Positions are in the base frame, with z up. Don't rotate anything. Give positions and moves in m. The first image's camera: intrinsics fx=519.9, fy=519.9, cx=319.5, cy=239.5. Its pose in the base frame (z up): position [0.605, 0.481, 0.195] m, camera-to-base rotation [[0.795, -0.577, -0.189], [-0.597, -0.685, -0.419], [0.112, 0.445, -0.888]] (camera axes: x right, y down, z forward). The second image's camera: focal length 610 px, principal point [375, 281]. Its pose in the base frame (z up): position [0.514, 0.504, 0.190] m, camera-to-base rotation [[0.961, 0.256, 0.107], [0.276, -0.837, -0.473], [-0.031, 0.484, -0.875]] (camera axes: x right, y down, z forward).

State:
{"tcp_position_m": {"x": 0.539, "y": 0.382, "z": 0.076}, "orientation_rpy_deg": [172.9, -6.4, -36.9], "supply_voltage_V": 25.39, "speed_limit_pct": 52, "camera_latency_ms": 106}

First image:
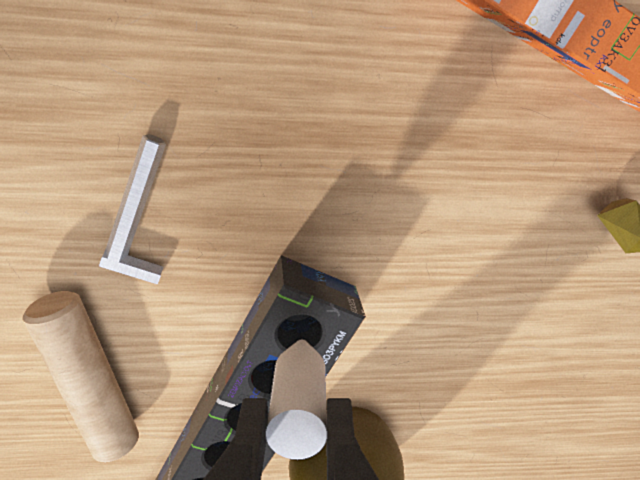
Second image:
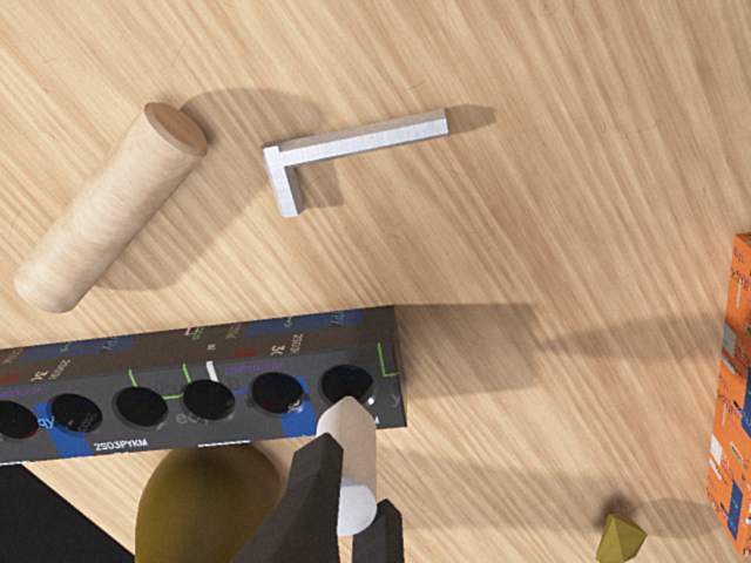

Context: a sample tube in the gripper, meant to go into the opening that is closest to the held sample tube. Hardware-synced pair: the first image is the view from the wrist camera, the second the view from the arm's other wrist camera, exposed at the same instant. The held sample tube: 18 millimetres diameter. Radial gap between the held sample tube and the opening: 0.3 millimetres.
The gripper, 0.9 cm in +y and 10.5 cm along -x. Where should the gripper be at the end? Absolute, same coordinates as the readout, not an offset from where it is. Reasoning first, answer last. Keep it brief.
Now at {"x": 0.539, "y": 0.382, "z": 0.076}
Move by {"x": -0.105, "y": 0.009, "z": 0.000}
x: 0.539 - 0.105 = 0.434
y: 0.382 + 0.009 = 0.391
z: 0.076 + 0.000 = 0.076
=> {"x": 0.434, "y": 0.391, "z": 0.076}
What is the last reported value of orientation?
[172.9, -6.4, -36.9]
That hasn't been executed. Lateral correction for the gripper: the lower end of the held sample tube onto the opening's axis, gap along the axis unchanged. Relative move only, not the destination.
{"x": -0.001, "y": -0.001, "z": 0.000}
